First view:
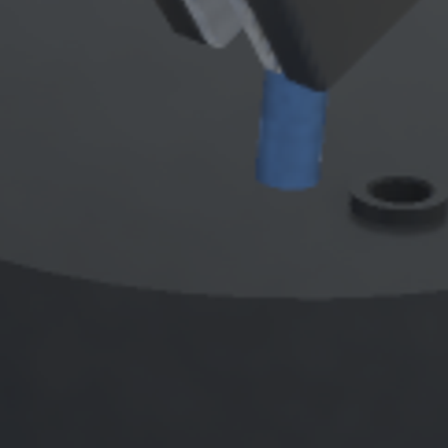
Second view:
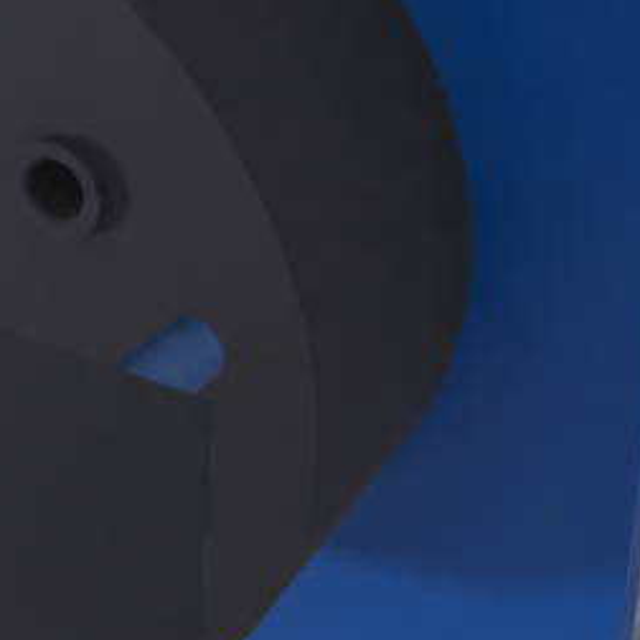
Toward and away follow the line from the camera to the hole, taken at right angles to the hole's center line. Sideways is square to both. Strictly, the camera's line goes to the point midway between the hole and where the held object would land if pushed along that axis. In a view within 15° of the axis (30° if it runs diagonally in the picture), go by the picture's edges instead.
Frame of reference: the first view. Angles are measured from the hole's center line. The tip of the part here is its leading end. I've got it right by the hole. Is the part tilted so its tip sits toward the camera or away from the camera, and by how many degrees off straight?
Tip toward the camera, 4.0°
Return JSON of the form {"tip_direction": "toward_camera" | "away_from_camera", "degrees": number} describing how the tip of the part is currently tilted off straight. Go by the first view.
{"tip_direction": "toward_camera", "degrees": 4.0}
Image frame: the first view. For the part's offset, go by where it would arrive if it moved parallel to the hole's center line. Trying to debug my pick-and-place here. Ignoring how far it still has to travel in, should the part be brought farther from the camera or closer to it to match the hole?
Farther
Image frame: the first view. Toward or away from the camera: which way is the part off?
Toward the camera
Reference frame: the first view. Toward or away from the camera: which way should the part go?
Away from the camera
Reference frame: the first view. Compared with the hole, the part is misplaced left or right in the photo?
Left
